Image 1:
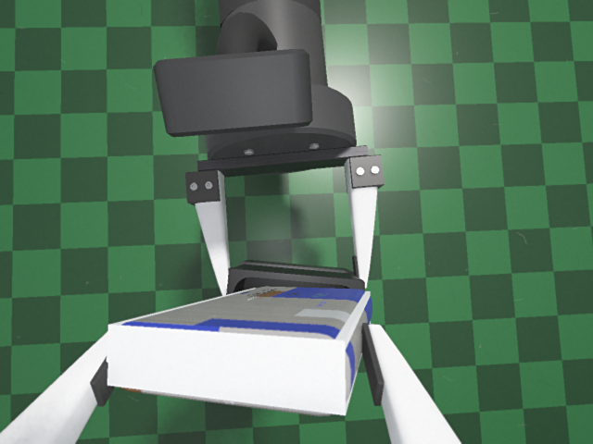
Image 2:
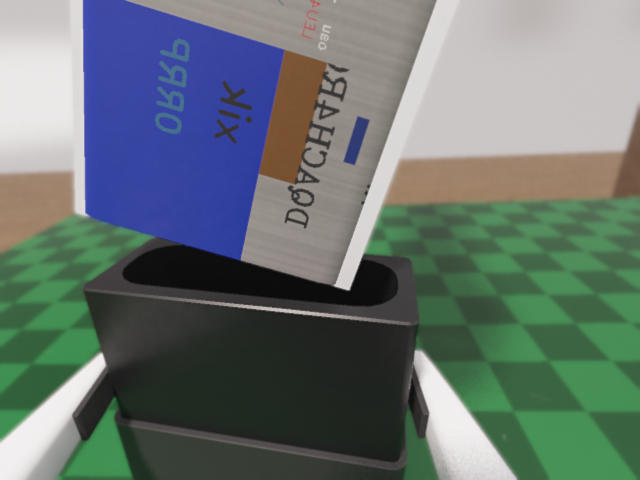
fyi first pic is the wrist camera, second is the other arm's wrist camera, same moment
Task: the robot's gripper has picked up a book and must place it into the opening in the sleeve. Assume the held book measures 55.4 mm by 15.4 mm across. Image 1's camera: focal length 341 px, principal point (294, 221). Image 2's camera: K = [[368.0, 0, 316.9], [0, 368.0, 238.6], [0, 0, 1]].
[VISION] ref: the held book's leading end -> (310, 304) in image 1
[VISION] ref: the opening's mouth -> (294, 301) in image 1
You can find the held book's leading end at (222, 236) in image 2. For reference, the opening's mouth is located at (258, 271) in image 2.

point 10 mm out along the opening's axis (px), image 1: (294, 304)
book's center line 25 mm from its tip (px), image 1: (295, 313)
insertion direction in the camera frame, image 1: [0.00, 0.07, 1.00]
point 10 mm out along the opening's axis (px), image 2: (255, 228)
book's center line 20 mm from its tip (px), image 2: (239, 143)
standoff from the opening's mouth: 7.7 mm
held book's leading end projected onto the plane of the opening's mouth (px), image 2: (226, 268)
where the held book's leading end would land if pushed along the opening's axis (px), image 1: (309, 301)
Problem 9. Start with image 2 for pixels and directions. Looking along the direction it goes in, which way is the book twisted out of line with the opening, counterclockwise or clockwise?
It's twisted 5° counterclockwise out of line.
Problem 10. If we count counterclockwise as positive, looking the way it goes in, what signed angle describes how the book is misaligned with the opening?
5°
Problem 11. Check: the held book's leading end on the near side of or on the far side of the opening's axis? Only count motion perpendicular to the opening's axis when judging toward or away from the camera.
far side
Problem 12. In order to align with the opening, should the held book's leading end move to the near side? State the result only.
yes
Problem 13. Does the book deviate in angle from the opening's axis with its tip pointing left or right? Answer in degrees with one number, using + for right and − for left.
-14
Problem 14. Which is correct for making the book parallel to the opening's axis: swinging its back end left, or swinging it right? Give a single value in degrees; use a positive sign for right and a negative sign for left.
-14
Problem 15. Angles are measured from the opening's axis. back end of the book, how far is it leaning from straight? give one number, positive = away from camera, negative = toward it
-6°
